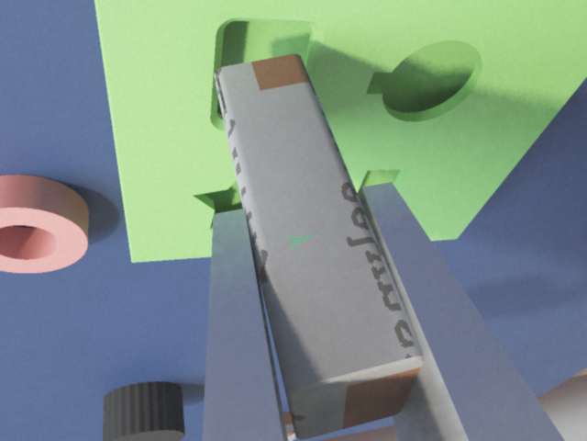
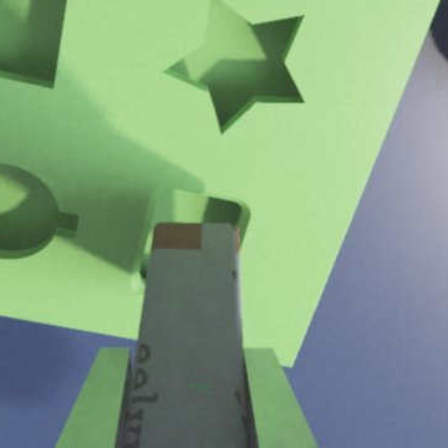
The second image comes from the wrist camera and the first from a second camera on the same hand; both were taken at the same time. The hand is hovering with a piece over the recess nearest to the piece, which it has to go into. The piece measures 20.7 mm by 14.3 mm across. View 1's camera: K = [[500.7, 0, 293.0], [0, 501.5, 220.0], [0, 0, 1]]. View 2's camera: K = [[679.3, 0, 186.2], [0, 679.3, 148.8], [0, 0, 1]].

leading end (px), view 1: (263, 110)
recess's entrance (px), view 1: (263, 81)
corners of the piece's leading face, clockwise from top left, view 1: (212, 67), (301, 50), (305, 144), (232, 159)
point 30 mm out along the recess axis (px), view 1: (296, 215)
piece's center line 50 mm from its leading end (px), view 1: (350, 394)
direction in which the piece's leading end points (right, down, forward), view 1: [-0.23, -0.78, 0.58]
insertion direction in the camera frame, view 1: [-0.19, -0.81, 0.55]
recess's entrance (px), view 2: (189, 249)
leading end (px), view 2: (195, 270)
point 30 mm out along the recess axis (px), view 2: (189, 370)
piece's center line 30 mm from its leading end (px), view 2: (188, 413)
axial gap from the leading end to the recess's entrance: 0.69 cm
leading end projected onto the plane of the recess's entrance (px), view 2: (195, 247)
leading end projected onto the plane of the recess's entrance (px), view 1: (257, 83)

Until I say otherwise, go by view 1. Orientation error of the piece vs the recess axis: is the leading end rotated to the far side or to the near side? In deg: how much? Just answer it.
far side, 2.2°

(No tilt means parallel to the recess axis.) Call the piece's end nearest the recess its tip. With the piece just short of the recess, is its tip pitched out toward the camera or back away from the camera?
Back away from the camera

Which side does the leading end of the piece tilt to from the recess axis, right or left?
left

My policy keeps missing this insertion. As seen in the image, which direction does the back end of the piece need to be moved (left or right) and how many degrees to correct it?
Left, 2.6 degrees

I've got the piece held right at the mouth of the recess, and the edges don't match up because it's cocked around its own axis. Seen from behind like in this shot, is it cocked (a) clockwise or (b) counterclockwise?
b
